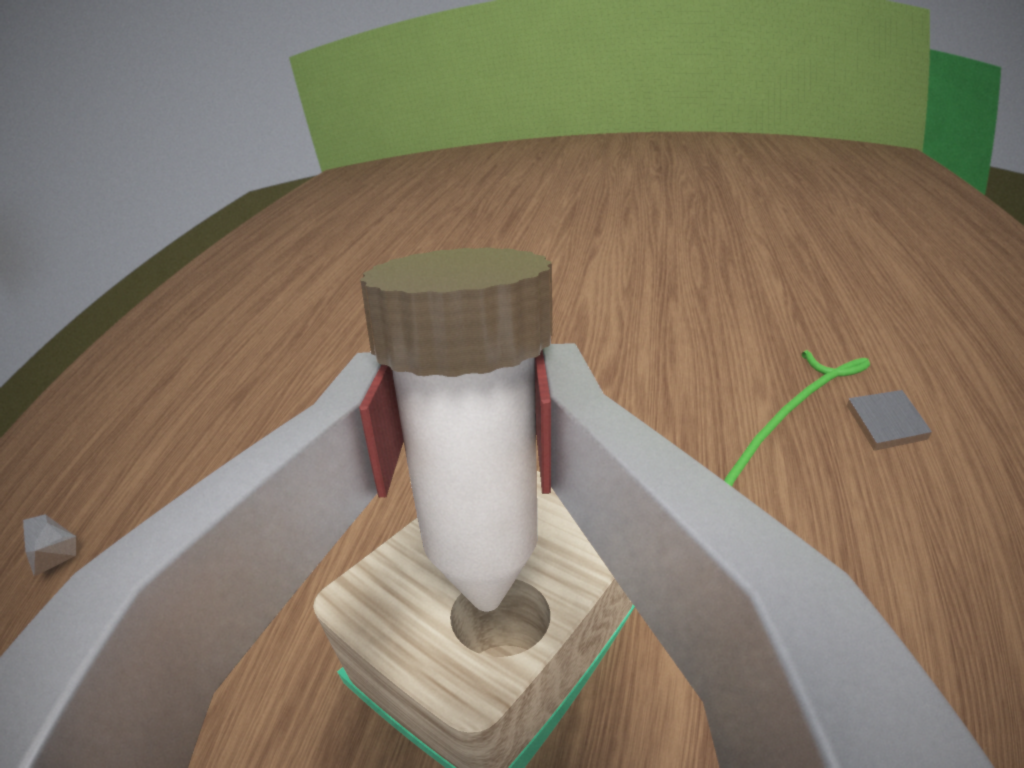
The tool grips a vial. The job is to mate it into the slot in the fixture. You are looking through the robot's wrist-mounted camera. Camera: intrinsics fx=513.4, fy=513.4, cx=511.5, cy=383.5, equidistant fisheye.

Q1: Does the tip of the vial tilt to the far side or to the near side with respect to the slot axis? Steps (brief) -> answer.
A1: If it were straight, the vial would be seen about 37° from end-on
It's seen about 40° from end-on
Its back end leans 40 - 37 = 3° to the far side, so its tip points to the near side
Answer: near side

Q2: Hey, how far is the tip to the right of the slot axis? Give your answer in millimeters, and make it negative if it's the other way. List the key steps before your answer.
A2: Tip at [487, 601], slot at [500, 615]
Gap along the axis ≈ 8.8 mm
Pushed straight in, it lands at [489, 619]
Its miss has a component of 11.4 px left
Scale that way ≈ 3.48 px/mm
Offset = 11.4 / 3.48 = 3.3 mm
Answer: -3.3

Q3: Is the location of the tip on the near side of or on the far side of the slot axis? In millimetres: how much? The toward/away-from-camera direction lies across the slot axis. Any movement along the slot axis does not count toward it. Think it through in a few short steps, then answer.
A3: Tip at [487, 601], slot at [500, 615]
Gap along the axis ≈ 8.8 mm
Pushed straight in, it lands at [489, 619]
Its miss has a component of 3.5 px to the near side
Scale that way ≈ 2.75 px/mm
Offset = 3.5 / 2.75 = 1.3 mm
Answer: near side, 1.3 mm
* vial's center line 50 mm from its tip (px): [471, 452]
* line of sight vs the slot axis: 36°
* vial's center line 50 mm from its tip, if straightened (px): [472, 458]
